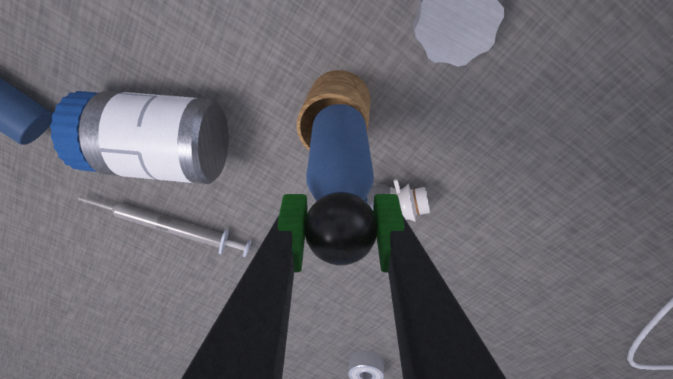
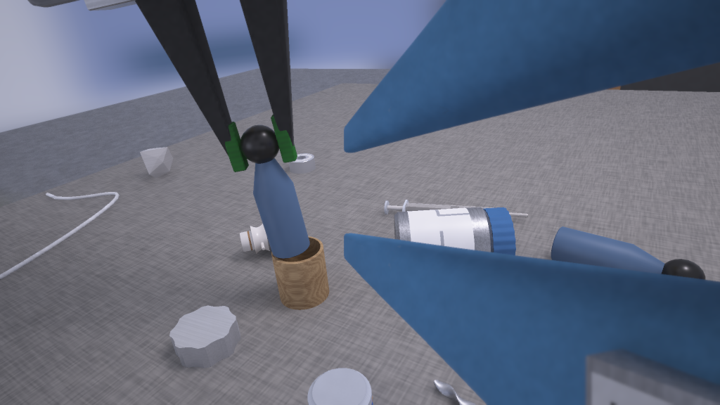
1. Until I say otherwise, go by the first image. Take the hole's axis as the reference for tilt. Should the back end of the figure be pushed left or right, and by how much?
Left, 5.9°
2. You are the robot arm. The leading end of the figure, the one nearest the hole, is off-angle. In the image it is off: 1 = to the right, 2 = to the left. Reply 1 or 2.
2
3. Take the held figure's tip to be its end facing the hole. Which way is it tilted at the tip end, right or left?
left
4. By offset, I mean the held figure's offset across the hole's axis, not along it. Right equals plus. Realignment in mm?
-3 mm
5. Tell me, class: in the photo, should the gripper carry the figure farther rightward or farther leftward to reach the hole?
It should carry it farther leftward.
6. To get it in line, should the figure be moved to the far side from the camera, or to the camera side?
To the far side from the camera, 1 mm.
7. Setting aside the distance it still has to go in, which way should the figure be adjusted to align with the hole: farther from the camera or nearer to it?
Farther
